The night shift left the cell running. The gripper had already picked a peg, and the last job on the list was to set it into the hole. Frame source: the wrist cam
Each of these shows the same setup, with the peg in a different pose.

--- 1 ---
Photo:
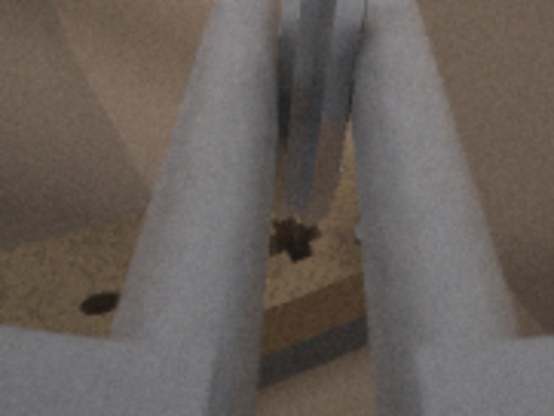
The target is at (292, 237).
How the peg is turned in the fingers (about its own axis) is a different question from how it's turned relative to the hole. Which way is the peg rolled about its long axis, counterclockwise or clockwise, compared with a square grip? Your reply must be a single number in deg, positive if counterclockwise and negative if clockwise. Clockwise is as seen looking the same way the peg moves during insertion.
+31
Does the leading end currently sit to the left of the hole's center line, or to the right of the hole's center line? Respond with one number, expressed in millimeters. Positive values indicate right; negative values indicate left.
+1.8
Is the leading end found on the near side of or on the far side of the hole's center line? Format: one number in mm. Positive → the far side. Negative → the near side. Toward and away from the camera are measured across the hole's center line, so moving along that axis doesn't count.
-3.9
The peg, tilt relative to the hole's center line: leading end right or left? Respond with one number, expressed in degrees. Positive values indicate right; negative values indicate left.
-5
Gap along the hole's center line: 18.5 mm

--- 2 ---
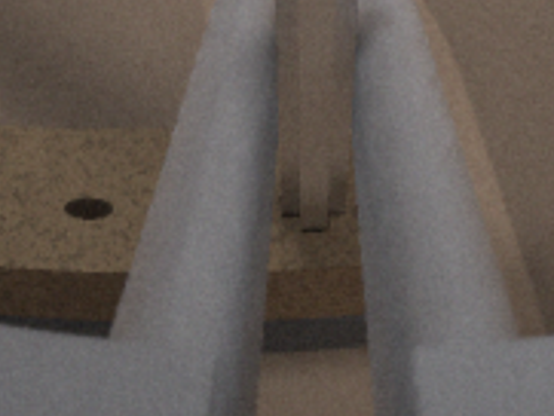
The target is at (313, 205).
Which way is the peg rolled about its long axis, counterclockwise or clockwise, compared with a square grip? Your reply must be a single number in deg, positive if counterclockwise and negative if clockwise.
0
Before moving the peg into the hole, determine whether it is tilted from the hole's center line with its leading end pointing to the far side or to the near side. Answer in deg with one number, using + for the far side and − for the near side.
-3
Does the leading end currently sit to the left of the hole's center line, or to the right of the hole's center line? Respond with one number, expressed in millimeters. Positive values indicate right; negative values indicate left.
+0.1
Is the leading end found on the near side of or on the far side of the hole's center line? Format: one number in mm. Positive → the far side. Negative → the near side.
0.0
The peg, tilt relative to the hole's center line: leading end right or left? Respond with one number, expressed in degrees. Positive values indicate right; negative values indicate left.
-1
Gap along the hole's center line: 0.4 mm

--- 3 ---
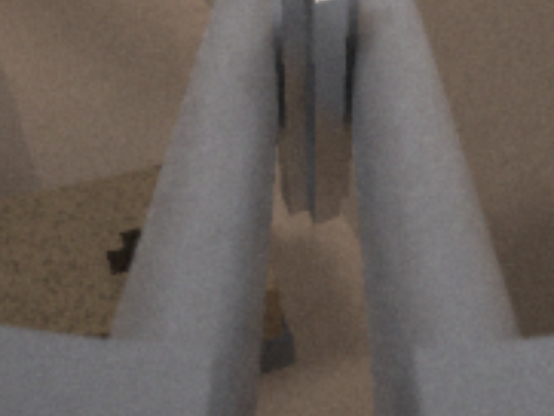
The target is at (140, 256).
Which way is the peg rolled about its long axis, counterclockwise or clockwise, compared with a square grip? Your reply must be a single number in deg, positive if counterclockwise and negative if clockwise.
+22
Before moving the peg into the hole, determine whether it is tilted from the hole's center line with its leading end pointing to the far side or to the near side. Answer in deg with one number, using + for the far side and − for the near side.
0
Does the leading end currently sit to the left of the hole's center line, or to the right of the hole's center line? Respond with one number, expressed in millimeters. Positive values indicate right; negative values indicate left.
+25.9
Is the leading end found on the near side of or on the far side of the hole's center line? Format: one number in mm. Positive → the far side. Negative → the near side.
+6.0
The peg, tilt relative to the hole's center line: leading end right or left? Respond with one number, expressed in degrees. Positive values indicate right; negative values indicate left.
0
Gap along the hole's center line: 0.2 mm

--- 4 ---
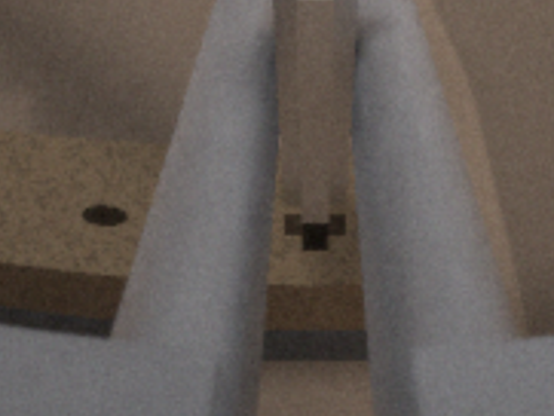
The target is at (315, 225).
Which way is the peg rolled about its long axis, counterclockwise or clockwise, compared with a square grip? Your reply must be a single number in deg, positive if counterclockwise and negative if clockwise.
0
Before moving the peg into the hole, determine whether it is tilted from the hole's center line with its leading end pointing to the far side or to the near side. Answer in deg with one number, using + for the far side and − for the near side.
0
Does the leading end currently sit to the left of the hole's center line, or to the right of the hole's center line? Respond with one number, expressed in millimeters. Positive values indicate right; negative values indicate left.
0.0
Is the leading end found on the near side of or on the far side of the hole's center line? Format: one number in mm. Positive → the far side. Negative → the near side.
0.0
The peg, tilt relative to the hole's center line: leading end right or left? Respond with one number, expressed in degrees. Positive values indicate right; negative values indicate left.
0
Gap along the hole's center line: 9.1 mm
